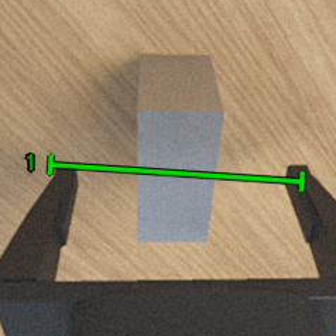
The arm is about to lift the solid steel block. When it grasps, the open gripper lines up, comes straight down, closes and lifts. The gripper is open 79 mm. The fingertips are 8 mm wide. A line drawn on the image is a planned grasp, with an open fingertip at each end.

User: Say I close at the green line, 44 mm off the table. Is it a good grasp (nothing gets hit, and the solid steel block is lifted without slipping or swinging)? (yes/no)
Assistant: no
